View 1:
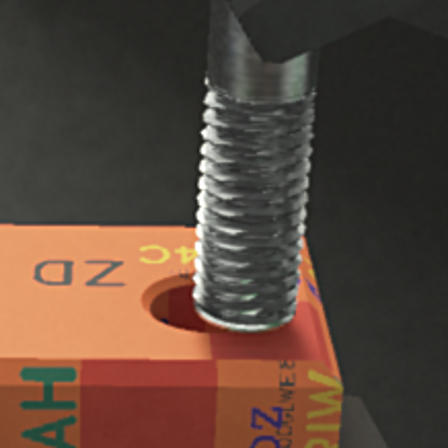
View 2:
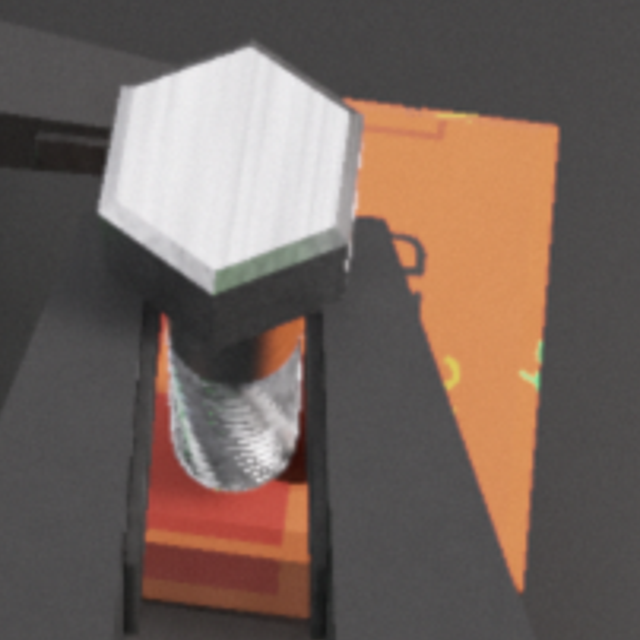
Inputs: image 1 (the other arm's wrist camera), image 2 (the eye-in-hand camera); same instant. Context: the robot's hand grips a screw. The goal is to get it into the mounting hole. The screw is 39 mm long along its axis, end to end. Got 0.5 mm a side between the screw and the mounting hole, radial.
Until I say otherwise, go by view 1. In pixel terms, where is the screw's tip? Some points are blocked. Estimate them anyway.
[244, 310]
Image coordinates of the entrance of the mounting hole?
[208, 301]
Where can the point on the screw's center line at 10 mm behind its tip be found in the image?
[253, 188]
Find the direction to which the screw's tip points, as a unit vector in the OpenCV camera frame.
[-0.04, 0.90, 0.44]
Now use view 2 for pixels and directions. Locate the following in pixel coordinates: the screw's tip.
[234, 435]
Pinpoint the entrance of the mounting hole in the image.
[296, 413]
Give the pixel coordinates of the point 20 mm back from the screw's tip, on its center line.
[234, 308]
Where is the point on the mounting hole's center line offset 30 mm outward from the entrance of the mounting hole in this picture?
[315, 200]
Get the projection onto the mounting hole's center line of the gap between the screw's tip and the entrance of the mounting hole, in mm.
1.2
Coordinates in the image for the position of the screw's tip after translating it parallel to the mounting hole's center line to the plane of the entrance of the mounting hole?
[234, 442]
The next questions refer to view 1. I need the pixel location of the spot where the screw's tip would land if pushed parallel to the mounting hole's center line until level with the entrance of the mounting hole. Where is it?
[243, 323]
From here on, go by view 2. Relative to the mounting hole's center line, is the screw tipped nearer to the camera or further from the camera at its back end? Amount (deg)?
1° nearer
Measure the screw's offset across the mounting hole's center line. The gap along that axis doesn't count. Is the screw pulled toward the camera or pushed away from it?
pulled
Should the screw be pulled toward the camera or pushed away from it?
pushed
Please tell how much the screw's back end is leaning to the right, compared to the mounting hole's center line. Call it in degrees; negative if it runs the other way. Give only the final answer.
-1
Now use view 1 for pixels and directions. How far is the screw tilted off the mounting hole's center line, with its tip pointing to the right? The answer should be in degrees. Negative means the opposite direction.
-1
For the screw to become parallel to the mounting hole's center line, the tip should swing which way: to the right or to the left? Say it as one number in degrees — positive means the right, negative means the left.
+1
